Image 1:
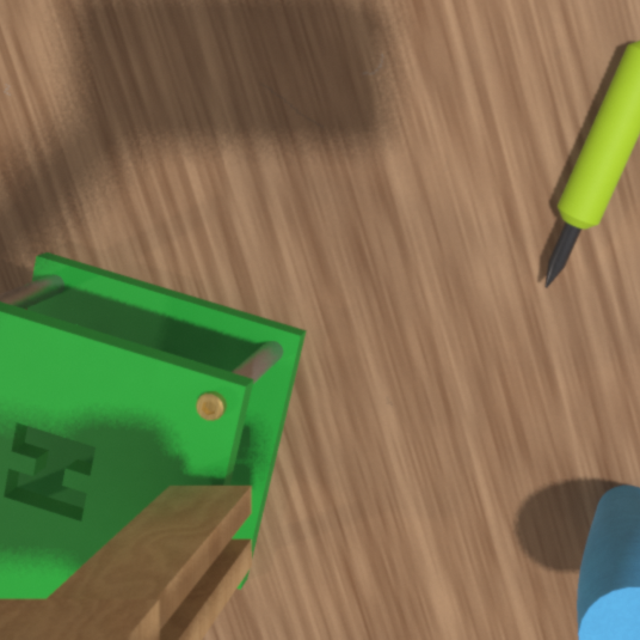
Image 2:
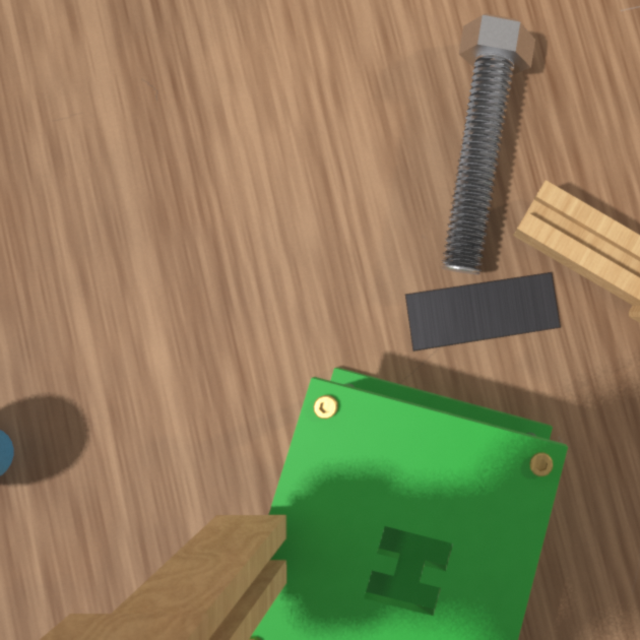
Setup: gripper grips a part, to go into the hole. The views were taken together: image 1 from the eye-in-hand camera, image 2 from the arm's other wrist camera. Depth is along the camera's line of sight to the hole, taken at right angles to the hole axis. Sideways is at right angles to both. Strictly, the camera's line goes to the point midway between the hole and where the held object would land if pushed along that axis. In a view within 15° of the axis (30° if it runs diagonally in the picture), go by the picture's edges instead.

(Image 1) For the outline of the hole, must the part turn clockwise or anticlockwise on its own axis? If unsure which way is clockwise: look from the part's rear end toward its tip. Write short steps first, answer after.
Across its tip, its midline runs from (170, 525) to (251, 526)
Matched to the hole, that would run from (171, 514) to (250, 536)
So it's rolled about 16° anticlockwise
=> Clockwise

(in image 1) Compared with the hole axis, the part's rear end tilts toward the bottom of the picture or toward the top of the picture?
Up

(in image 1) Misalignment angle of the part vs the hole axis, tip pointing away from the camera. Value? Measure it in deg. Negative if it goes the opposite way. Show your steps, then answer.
If it were straight, the part would be seen about 42° from end-on
It's seen about 33° from end-on
Its rear end leans 42 - 33 = 9° nearer to the camera, so its tip points further from the camera
=> 9

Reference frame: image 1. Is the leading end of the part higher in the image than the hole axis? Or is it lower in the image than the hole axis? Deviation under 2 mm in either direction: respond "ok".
Lower

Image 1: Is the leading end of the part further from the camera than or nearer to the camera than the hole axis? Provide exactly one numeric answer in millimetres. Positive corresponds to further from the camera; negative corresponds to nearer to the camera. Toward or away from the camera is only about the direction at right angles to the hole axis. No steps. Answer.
-20.7
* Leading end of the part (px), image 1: (210, 525)
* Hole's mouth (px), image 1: (49, 472)
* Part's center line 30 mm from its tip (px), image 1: (128, 620)
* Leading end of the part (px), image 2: (251, 549)
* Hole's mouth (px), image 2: (408, 570)
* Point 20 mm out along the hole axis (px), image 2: (400, 609)
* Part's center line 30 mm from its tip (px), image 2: (181, 631)
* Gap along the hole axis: 3.6 mm
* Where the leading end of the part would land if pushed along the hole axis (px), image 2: (256, 543)
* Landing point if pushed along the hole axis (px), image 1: (220, 514)
